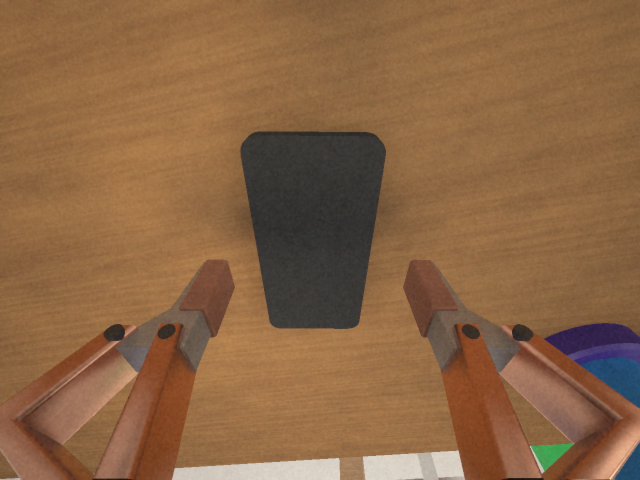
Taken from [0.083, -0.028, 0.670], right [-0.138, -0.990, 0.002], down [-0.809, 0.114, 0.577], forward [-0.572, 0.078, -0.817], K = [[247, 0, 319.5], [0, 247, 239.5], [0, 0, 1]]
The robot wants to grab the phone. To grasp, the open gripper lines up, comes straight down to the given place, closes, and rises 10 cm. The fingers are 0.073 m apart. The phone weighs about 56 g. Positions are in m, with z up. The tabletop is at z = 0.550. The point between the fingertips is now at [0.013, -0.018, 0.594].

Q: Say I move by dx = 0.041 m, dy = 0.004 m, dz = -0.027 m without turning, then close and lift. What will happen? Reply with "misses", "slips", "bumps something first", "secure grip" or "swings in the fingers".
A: misses

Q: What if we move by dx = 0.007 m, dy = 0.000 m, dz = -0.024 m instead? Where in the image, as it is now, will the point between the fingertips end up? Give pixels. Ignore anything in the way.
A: [317, 229]

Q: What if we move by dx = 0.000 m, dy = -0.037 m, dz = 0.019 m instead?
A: [426, 301]

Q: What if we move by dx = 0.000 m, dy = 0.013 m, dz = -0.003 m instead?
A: [288, 273]
